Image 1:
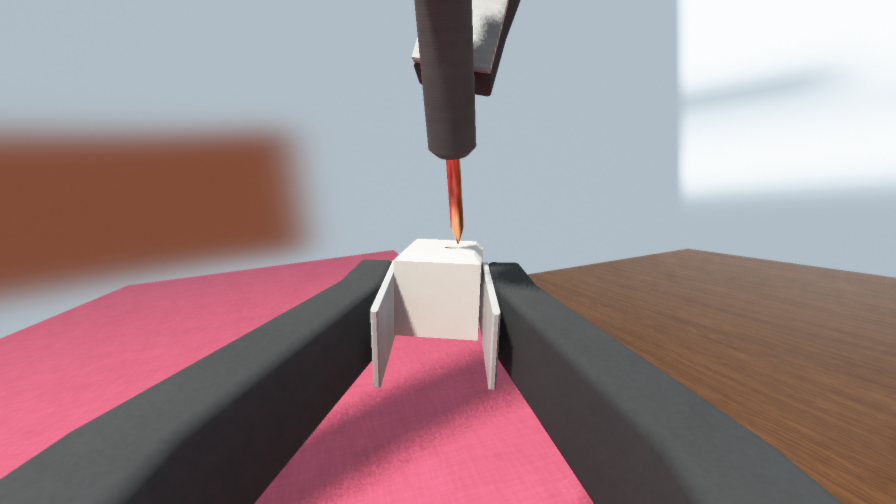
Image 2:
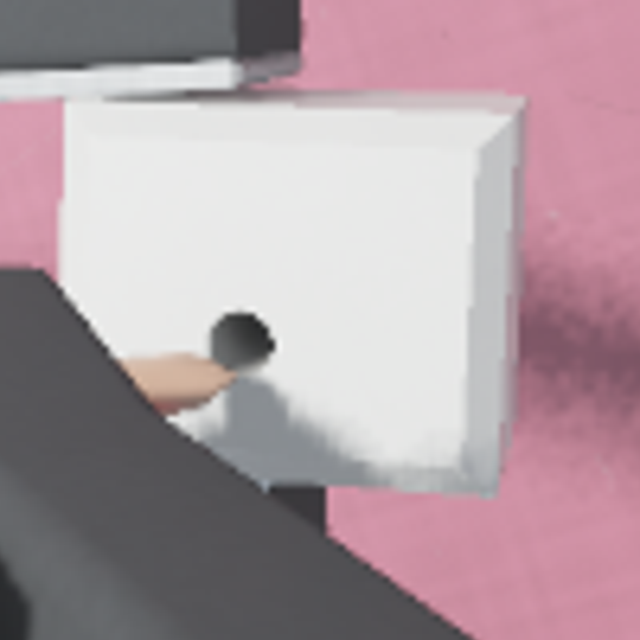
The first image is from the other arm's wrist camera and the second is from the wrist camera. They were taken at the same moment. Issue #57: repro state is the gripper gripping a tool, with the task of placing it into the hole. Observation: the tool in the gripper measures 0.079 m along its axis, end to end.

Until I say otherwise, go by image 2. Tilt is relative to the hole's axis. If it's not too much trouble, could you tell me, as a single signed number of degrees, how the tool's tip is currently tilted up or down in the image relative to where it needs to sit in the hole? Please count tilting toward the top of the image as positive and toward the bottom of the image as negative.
-3.5°
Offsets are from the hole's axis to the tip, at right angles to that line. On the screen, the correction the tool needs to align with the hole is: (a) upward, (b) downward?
(a) upward
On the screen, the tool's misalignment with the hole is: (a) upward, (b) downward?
(b) downward
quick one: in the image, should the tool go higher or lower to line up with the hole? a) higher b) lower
a
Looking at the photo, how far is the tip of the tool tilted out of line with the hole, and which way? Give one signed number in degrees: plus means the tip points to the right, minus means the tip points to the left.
22.2°
